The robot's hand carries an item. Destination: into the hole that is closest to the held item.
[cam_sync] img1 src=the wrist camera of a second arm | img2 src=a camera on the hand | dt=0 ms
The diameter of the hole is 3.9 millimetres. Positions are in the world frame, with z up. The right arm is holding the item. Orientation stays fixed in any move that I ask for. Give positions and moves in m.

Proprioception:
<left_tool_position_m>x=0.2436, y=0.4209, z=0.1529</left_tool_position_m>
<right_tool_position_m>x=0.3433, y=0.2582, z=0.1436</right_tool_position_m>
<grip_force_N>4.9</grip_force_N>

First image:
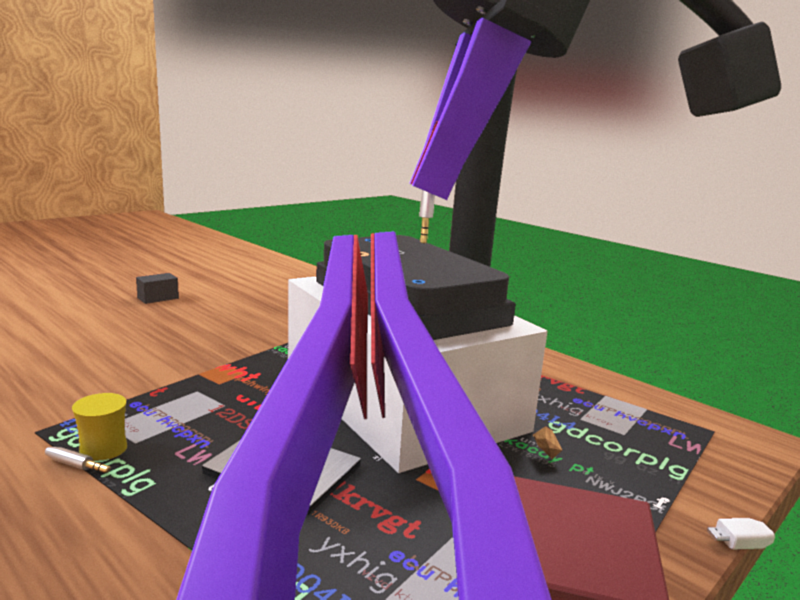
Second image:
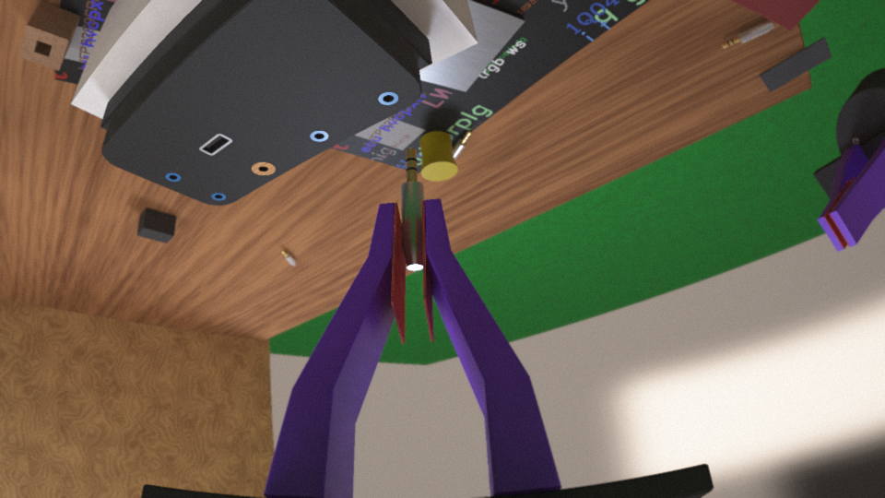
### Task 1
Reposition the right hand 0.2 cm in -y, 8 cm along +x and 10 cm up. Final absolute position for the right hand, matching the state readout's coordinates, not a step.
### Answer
x=0.4233, y=0.2562, z=0.2436
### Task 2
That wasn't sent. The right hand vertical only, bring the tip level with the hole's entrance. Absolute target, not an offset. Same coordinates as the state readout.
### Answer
x=0.3433, y=0.2582, z=0.1204
